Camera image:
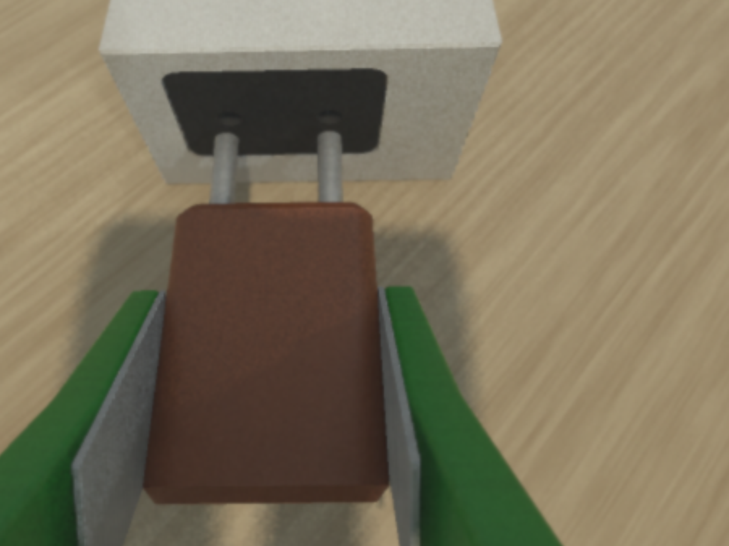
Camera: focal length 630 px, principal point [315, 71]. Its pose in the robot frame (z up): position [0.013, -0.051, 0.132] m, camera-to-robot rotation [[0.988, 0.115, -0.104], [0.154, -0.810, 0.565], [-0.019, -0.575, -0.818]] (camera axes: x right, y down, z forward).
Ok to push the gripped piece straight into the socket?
Yes. It's lined up and straight, so guide it straight in.
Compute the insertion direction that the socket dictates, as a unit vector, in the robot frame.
[-0.16, 0.99, 0.00]
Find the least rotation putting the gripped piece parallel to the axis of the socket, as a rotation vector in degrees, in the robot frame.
[0, 0, 0]
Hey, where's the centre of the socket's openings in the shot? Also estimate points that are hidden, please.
[279, 118]
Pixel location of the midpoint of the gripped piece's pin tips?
[278, 136]
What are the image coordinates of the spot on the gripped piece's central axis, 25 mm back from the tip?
[274, 270]
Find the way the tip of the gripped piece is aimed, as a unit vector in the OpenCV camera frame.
[-0.01, -0.82, 0.57]
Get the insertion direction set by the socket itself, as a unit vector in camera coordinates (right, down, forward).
[-0.01, -0.82, 0.57]
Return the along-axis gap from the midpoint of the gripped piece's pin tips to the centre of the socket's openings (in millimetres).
4
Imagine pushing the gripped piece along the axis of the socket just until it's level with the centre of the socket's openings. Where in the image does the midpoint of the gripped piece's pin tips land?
[278, 118]
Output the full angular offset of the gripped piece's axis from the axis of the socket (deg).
0
